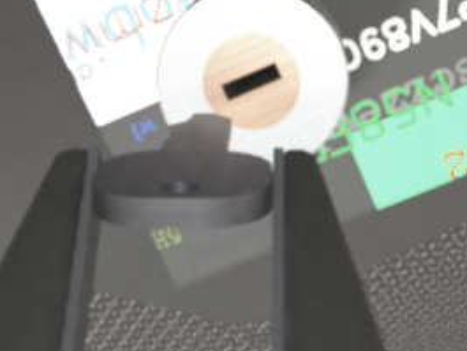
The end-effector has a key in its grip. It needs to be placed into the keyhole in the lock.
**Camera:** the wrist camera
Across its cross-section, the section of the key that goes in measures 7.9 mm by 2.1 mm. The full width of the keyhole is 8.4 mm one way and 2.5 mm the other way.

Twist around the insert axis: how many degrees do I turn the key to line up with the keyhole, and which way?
23.9°, counterclockwise
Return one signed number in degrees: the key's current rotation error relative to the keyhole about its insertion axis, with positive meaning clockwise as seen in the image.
23.9
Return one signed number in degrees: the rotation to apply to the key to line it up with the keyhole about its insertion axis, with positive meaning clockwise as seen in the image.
-23.9
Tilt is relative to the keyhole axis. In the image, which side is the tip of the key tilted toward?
Left
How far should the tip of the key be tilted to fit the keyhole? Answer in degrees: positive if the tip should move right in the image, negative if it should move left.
+2.5°
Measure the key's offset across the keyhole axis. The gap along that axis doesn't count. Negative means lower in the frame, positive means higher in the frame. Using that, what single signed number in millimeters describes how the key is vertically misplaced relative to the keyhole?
-3 mm
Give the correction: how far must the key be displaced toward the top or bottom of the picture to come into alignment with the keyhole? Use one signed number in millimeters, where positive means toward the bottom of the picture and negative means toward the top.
-3 mm
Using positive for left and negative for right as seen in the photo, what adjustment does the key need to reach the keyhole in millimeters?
-6 mm
